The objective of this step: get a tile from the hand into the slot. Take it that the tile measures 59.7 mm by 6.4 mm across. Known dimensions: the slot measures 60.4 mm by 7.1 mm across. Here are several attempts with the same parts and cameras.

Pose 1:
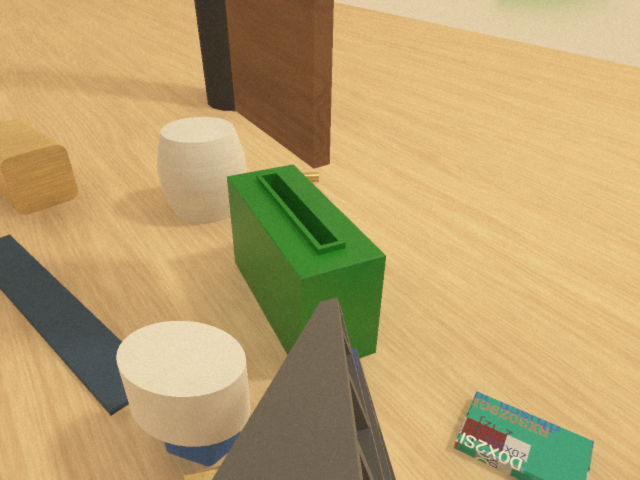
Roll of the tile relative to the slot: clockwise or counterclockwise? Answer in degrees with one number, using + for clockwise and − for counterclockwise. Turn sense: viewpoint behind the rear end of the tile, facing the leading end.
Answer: -7
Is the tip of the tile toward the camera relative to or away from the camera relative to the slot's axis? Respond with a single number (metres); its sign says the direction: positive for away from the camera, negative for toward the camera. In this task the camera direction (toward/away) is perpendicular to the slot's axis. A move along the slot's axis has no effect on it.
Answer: 0.003
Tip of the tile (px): [277, 135]

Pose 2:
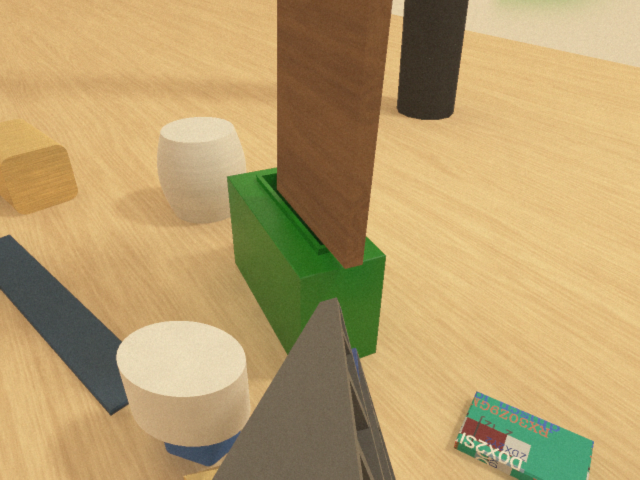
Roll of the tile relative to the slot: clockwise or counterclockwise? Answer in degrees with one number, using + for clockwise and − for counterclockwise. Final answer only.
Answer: 0
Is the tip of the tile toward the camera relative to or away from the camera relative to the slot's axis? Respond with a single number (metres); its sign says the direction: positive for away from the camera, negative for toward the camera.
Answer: -0.018
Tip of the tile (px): [314, 222]

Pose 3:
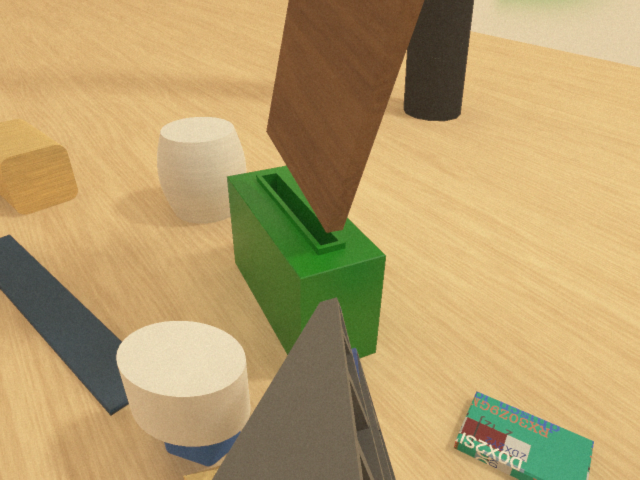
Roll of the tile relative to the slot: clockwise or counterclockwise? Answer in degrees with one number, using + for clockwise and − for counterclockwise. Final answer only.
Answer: -1
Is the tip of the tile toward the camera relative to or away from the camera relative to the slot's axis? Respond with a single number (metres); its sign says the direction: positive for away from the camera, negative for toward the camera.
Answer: -0.002
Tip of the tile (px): [301, 177]

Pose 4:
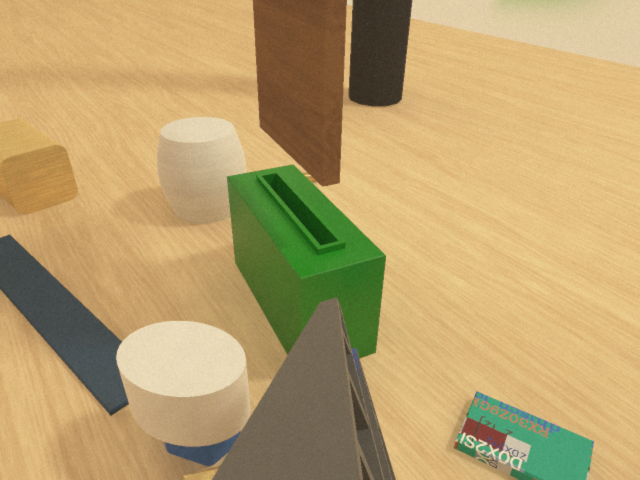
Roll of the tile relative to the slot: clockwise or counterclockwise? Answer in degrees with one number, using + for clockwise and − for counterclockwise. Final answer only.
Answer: 0
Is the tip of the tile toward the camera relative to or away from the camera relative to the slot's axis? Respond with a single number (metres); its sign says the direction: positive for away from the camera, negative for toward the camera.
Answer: 0.000
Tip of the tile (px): [295, 152]

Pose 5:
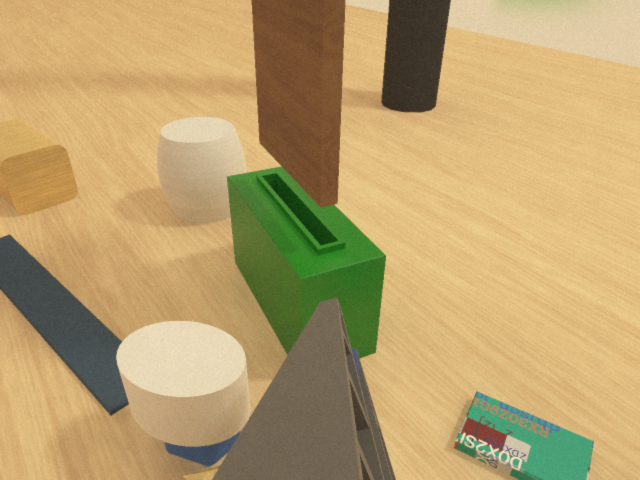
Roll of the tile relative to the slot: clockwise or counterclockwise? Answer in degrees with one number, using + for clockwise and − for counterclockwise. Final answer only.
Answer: 0
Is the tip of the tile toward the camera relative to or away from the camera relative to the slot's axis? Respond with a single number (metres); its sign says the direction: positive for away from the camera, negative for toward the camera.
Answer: -0.002
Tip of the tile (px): [293, 170]

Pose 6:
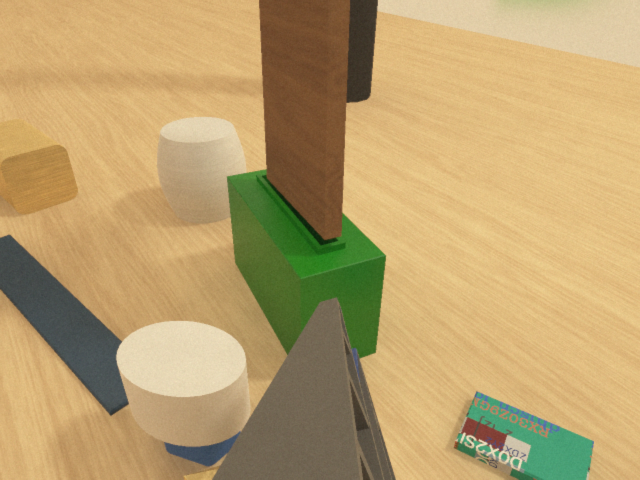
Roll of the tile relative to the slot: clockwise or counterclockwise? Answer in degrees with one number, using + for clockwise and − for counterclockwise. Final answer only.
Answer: 1
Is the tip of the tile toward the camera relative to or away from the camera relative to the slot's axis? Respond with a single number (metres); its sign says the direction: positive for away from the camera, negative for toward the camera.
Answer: -0.003
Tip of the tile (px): [299, 204]

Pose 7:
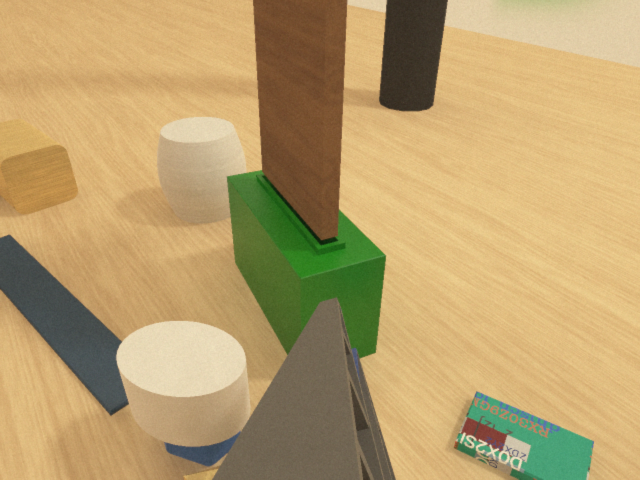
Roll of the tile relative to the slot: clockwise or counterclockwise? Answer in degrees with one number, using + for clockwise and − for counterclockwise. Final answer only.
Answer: 0
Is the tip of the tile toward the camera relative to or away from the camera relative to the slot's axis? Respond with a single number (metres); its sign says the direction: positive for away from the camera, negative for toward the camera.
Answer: 0.000
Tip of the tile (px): [295, 200]

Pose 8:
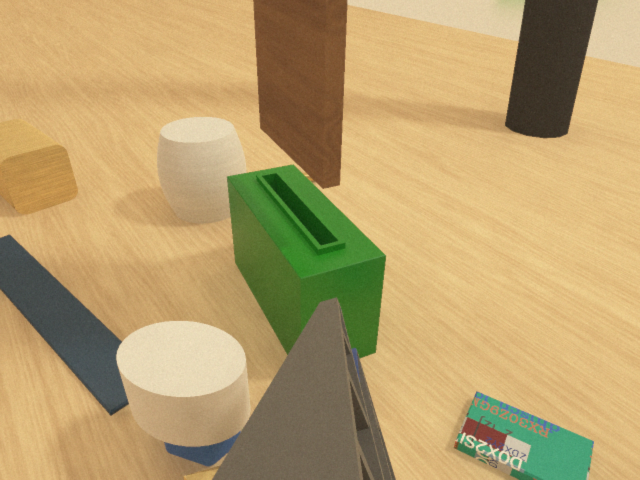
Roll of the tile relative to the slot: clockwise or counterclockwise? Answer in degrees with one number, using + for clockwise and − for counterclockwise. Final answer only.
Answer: 0
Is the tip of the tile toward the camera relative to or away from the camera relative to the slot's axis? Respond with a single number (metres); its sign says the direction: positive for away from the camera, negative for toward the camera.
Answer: 0.000
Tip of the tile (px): [295, 153]
